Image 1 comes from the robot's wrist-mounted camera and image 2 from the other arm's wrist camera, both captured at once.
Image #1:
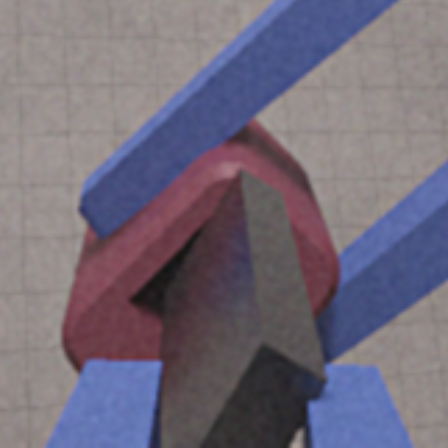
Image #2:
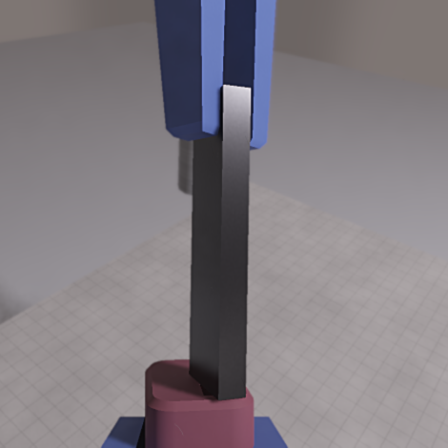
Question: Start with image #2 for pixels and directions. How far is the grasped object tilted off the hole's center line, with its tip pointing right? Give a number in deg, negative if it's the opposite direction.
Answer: -1

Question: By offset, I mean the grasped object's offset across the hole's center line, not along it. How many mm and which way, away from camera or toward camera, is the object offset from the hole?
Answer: 4.3 mm toward the camera.

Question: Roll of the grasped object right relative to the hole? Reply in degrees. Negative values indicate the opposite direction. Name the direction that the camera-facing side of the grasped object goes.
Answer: 14

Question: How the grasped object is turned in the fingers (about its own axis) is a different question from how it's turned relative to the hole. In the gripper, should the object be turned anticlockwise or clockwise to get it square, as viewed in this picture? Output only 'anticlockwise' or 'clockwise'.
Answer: anticlockwise

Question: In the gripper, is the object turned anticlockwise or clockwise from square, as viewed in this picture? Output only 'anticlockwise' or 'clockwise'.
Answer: clockwise
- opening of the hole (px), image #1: (199, 265)
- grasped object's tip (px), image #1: (223, 242)
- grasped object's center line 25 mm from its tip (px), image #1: (226, 299)
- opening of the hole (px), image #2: (213, 381)
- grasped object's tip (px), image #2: (215, 385)
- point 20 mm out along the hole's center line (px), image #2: (212, 301)
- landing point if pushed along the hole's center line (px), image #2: (215, 386)
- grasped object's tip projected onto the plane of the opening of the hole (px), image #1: (223, 242)
